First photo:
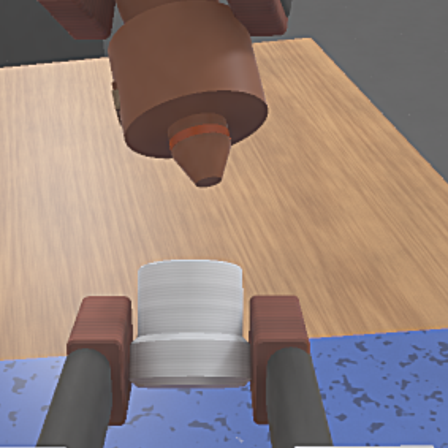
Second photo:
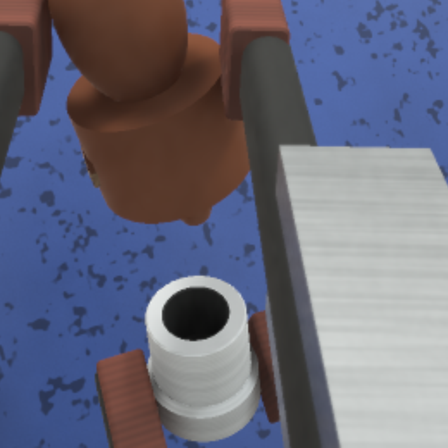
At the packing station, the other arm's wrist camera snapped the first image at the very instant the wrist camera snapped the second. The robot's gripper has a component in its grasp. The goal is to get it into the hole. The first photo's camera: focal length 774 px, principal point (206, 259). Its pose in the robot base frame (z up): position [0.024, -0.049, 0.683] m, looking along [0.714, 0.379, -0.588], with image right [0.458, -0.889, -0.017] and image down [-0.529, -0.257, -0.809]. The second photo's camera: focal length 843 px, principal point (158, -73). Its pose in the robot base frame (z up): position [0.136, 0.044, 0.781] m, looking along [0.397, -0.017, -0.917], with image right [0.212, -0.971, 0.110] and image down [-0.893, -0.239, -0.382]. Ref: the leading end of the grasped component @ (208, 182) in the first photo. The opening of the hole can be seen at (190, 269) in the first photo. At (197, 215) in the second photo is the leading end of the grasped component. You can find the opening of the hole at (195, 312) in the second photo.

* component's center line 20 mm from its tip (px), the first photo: (190, 100)
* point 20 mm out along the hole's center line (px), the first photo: (190, 176)
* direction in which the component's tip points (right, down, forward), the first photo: [0.20, 0.95, -0.26]
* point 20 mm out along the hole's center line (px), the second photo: (186, 237)
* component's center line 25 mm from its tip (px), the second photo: (160, 118)
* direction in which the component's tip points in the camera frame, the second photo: [0.31, 0.89, 0.34]
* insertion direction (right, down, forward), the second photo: [0.11, 0.93, 0.36]
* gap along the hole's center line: 2.0 cm
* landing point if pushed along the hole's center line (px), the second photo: (205, 290)
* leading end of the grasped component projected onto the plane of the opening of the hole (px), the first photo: (209, 273)
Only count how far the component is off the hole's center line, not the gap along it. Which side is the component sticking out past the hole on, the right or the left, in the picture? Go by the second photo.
right
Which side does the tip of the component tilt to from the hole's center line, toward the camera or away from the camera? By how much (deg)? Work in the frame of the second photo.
toward, 1°
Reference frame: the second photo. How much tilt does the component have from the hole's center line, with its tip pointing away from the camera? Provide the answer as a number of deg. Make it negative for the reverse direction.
-1
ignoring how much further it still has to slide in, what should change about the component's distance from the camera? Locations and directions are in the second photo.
make it closer
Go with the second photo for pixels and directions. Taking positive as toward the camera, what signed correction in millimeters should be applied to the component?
+6 mm
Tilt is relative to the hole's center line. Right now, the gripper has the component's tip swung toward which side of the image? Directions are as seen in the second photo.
Right
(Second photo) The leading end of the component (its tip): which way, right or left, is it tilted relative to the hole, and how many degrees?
Right, 12°
